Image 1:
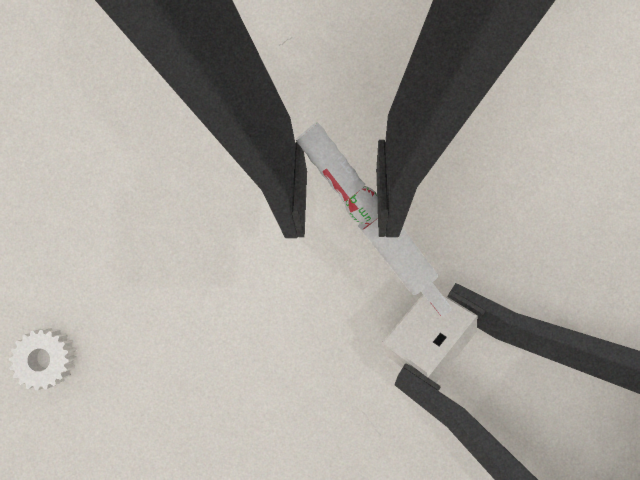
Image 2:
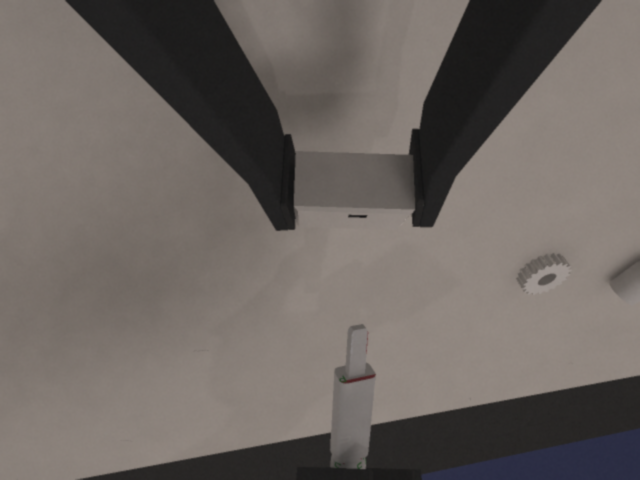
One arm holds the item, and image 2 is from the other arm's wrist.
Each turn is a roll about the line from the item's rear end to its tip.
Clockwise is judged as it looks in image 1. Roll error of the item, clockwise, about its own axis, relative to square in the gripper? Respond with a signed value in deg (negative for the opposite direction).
-18

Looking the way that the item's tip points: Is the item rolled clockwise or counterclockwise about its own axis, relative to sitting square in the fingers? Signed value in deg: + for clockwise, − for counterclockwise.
-18
